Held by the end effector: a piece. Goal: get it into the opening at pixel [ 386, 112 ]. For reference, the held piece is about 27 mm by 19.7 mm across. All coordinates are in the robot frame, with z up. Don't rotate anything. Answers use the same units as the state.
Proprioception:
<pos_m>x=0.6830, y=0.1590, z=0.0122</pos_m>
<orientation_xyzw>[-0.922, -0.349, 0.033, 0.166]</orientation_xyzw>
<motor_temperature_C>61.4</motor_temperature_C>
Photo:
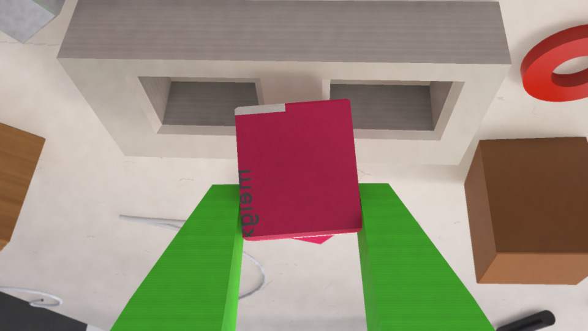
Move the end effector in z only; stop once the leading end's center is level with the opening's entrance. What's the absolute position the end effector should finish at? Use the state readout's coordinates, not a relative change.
x=0.6830, y=0.1590, z=0.0075

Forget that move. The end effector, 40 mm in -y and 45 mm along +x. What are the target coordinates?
x=0.7280, y=0.1190, z=0.0122
